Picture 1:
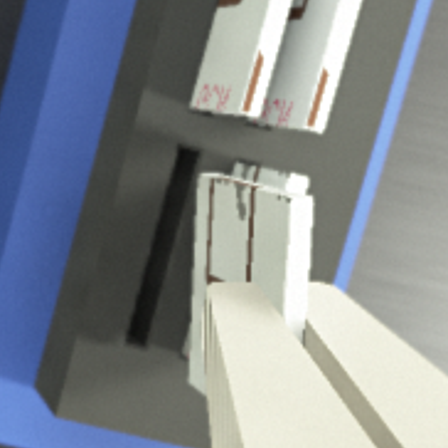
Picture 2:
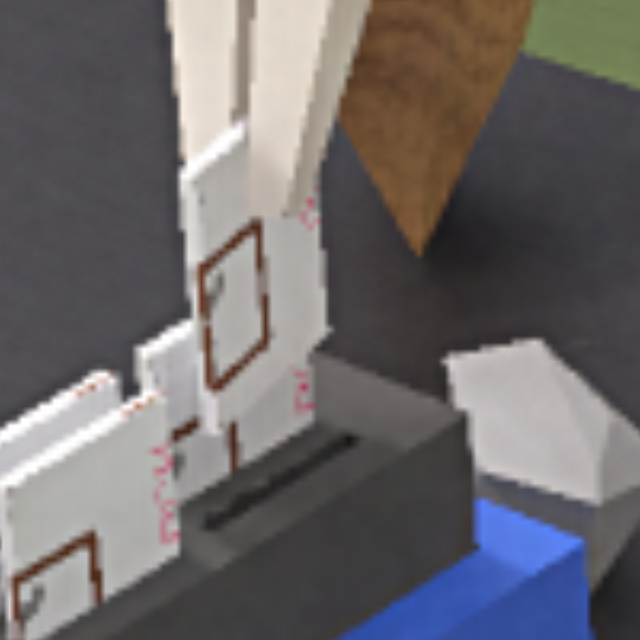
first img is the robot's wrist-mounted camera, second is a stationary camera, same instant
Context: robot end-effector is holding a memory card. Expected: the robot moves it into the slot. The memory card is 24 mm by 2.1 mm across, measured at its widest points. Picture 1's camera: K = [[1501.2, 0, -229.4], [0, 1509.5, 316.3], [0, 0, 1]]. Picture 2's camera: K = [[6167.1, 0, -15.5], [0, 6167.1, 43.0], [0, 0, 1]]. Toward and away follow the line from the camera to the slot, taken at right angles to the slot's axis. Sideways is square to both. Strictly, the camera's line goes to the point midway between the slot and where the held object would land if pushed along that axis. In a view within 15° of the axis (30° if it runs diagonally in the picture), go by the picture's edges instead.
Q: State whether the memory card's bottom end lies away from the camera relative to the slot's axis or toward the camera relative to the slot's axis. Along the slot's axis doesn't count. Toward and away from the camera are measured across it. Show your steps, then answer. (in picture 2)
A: Picture 2: leading end at x=266, y=383, slot at x=279, y=479
Picture 1: leading end at x=202, y=278, slot at x=162, y=248
Let g be the gap along the axis, d the offset away from picture 2's camera, and s the offset to the right in picture 2
s ≈ -0.6 mm
In picture 2 it looks 10.6 mm out along the axis: 0.86 g + 0.51 d = 10.6
In picture 1 it looks 5.5 mm out along the axis: 0.26 g + 0.82 d - 0.51 s = 5.5
Solving: g = 10.6 mm, d = 3.0 mm
Answer: away
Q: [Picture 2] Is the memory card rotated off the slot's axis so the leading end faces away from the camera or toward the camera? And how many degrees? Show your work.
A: If it were straight, the memory card would be seen about 60° from end-on
It's seen about 60° from end-on
Its tail end leans 60 - 60 = 0°
Answer: 0 deg
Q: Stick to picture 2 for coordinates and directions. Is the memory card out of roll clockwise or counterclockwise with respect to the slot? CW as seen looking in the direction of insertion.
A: counterclockwise
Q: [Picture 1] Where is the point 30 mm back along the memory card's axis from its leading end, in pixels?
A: x=287, y=322
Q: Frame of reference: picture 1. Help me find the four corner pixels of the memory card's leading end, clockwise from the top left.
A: x=197, y=173, x=216, y=173, x=206, y=382, x=188, y=381
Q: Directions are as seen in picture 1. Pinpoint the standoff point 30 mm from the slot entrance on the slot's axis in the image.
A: x=233, y=283
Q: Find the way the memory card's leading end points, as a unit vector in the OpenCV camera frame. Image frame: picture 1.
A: [0.01, -0.16, 0.99]
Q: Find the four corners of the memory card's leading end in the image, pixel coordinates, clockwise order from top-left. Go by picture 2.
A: x=203, y=432, x=312, y=331, x=328, y=334, x=219, y=436
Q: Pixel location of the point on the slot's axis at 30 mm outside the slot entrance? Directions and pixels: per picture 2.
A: x=259, y=240
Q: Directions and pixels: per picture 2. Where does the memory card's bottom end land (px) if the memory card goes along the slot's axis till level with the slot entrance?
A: x=273, y=466
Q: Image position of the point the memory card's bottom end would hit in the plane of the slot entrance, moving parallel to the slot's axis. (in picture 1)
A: x=178, y=266
